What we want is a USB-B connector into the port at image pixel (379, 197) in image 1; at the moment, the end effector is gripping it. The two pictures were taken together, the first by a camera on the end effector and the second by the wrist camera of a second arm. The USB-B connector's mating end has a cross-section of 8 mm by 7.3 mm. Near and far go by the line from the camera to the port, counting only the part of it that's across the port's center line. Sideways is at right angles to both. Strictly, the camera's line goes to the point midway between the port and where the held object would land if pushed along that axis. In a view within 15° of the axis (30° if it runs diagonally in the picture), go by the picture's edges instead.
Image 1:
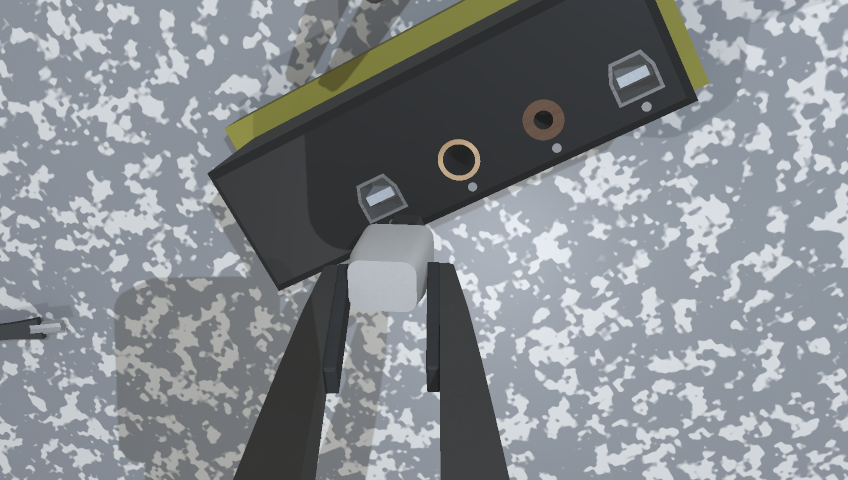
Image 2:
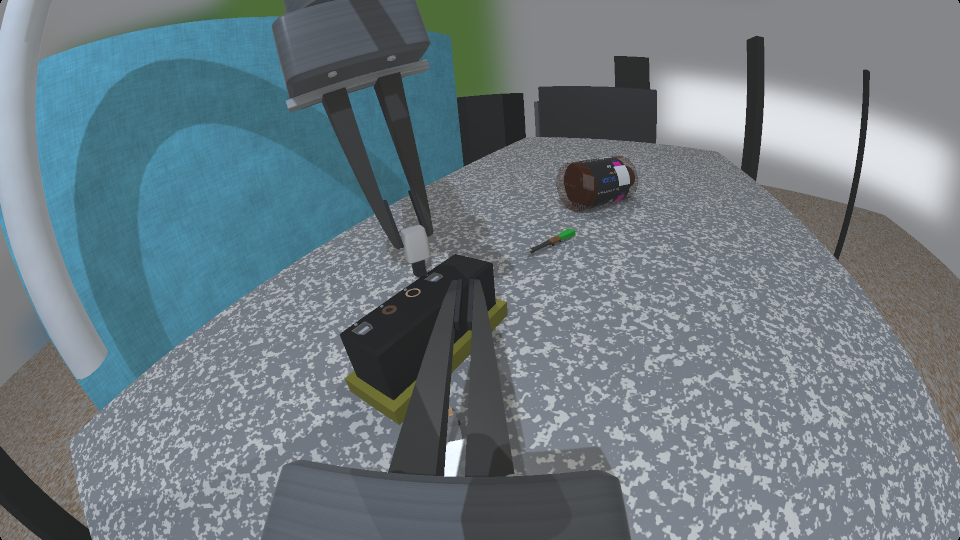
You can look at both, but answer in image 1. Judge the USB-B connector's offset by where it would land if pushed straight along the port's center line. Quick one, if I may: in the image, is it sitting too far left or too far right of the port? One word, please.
right
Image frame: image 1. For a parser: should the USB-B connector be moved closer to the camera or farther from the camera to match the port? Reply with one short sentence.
It should be moved closer to the camera.
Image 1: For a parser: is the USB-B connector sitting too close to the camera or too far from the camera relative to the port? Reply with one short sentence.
It is too far from the camera.
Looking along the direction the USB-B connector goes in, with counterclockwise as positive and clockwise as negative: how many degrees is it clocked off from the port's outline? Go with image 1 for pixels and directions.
-27°
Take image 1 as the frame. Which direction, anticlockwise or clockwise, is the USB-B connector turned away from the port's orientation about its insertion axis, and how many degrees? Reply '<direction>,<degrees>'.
clockwise,27
